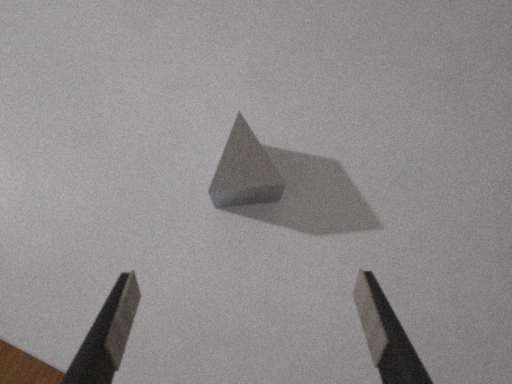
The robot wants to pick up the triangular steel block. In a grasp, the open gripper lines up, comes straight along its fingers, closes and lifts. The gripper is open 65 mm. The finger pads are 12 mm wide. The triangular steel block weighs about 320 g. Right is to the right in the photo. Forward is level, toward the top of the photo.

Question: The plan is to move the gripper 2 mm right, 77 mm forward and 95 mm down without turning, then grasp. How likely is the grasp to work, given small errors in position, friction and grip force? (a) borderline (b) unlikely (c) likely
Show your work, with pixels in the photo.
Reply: Open fingertips: (199, 154) and (303, 154)
Their height above the table: 18 mm
Way in: clear.
The fingers overlap it by 39 mm from their tips.
Width at the pads: 39 mm
Once gripped, the pads press on it head-on.
Weight: about 320 g
Center of mass: (244, 173)
The pads can hold that.
Answer: c

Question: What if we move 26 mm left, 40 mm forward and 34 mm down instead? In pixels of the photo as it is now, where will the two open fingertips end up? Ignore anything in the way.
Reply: (107, 184) and (262, 184)

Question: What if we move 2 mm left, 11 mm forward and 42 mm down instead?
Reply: (165, 255) and (318, 254)

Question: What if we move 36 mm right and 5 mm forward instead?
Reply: (259, 266) and (471, 265)
